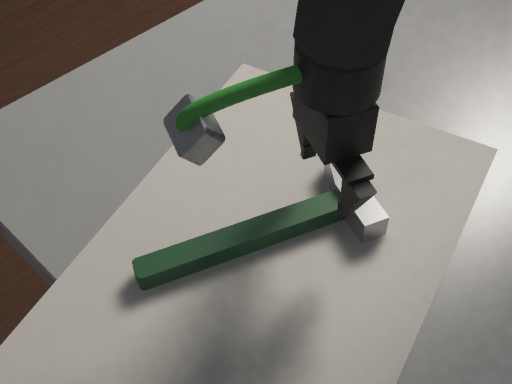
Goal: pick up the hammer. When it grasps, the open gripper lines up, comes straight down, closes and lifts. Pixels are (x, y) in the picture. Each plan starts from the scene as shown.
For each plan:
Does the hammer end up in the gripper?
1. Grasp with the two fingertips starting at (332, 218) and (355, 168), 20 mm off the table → Yes.
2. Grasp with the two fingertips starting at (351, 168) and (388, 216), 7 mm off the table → No.
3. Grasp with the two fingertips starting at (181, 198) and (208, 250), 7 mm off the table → No.
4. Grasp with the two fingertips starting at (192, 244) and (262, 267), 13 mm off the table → No.
